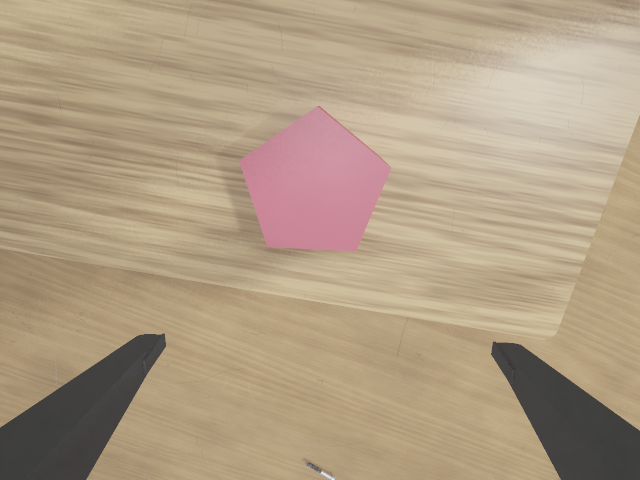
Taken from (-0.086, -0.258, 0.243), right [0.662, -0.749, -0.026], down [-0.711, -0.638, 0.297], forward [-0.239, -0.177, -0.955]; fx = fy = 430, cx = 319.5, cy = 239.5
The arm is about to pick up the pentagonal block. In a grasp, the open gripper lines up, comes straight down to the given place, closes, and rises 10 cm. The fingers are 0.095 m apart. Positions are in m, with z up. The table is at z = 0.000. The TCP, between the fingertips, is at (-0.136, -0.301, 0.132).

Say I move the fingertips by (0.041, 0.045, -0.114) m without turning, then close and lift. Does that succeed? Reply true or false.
false
